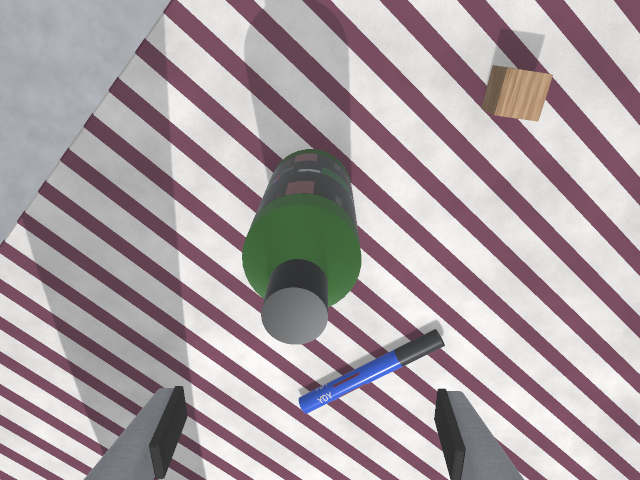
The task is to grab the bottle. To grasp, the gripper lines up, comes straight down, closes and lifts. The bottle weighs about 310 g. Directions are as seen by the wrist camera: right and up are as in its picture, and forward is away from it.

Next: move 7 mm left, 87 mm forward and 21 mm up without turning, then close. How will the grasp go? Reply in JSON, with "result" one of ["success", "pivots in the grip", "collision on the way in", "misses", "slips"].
{"result": "success"}
